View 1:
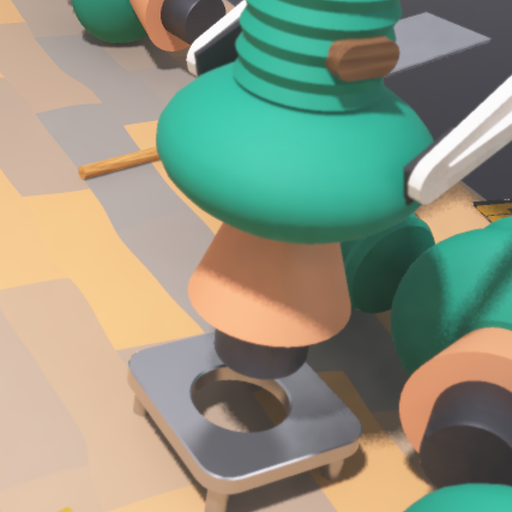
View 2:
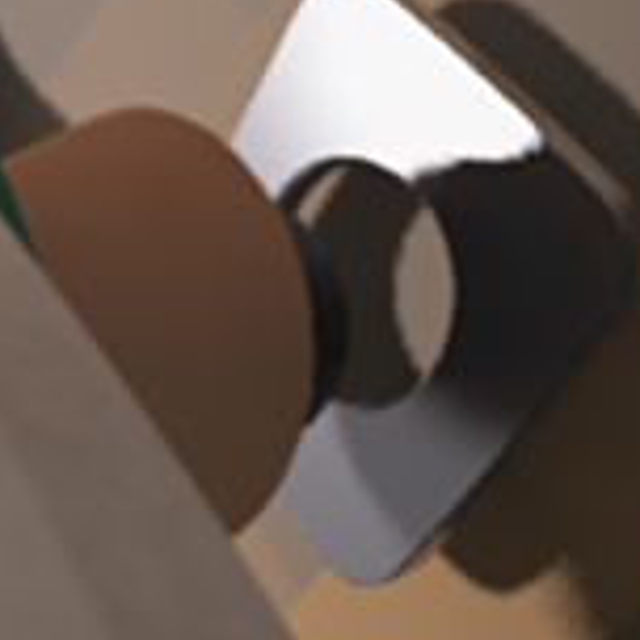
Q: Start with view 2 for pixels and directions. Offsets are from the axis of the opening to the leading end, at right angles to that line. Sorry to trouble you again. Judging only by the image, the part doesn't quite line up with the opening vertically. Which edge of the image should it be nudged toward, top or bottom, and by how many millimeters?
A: Top, 2.3 mm
